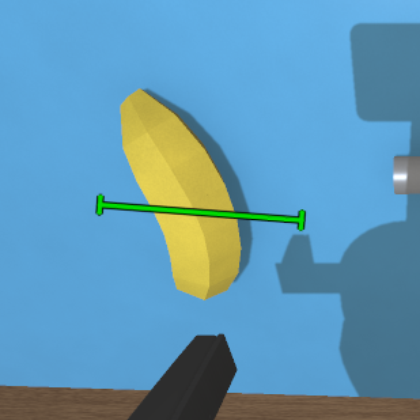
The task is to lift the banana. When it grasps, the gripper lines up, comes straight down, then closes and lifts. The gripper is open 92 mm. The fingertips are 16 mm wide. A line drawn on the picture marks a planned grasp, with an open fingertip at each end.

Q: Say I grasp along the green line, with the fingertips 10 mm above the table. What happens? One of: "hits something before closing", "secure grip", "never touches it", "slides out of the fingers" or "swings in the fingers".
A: secure grip
